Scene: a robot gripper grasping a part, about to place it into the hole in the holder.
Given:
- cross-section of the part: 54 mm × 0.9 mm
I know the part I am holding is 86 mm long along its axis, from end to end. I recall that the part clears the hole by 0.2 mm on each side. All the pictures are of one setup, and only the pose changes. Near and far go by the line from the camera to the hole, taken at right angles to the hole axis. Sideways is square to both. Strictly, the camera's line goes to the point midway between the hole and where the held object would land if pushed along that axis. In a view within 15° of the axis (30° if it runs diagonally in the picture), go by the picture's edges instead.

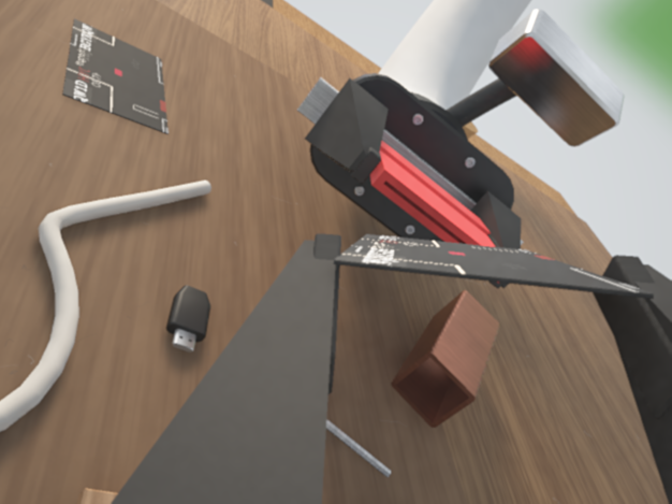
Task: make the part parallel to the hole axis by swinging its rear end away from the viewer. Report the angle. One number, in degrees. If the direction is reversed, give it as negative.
18
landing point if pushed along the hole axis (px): (441, 236)

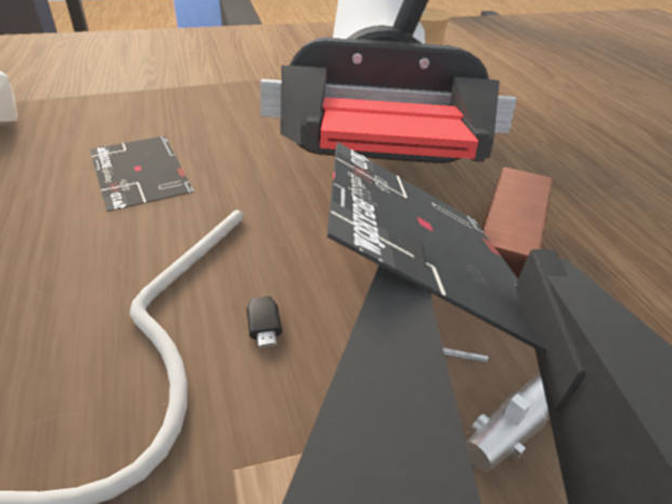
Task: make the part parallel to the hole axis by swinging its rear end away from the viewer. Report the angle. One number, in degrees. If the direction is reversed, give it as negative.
5
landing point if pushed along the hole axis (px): (399, 156)

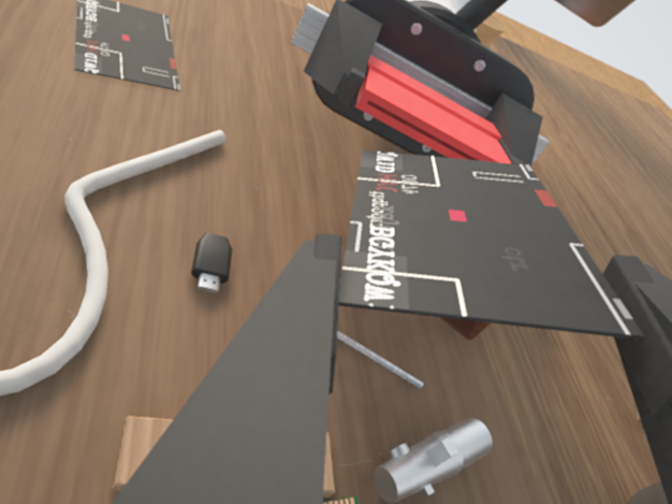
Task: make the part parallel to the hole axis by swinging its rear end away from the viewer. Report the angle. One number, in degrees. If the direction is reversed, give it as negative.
0
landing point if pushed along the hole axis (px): (441, 148)
